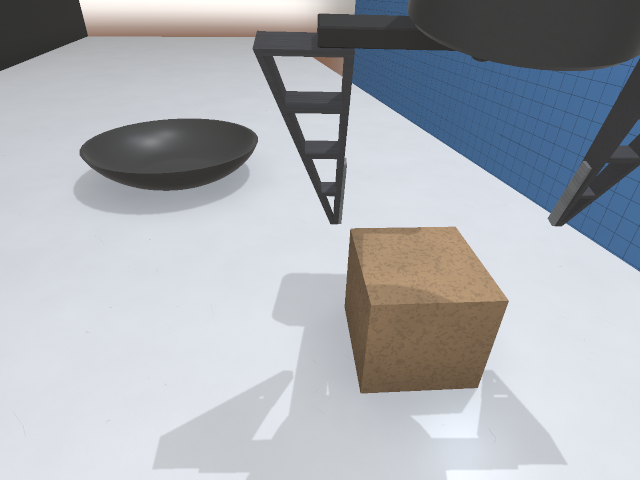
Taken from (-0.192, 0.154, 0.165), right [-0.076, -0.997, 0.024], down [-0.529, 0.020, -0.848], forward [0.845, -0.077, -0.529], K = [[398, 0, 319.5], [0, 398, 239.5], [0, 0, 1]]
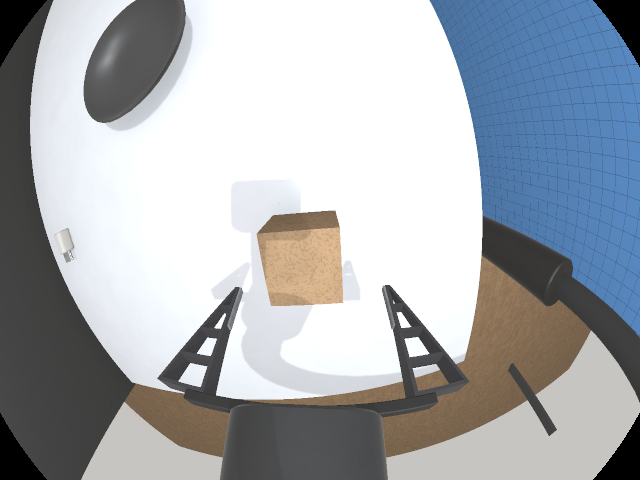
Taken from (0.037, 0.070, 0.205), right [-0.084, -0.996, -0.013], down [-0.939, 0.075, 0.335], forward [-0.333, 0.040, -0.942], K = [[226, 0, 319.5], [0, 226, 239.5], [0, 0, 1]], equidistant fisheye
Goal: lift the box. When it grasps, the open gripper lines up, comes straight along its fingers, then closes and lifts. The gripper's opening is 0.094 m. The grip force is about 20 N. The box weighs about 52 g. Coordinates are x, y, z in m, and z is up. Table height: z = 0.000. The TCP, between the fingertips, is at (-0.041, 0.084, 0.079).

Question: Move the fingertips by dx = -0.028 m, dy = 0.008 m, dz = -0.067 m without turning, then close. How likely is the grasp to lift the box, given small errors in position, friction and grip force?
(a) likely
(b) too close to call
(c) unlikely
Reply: b

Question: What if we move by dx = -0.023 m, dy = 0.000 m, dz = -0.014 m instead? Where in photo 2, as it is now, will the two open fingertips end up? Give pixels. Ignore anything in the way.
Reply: (255, 304) and (376, 302)

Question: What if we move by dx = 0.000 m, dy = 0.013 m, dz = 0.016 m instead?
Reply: (216, 303) and (366, 304)

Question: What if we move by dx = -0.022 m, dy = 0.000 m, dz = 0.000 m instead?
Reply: (249, 314) and (380, 313)

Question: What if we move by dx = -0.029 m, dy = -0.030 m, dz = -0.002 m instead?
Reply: (291, 321) and (417, 314)

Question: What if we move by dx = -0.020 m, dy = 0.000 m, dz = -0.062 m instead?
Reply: (267, 273) and (366, 271)

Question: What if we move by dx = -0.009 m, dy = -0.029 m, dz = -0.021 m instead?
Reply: (289, 283) and (410, 279)
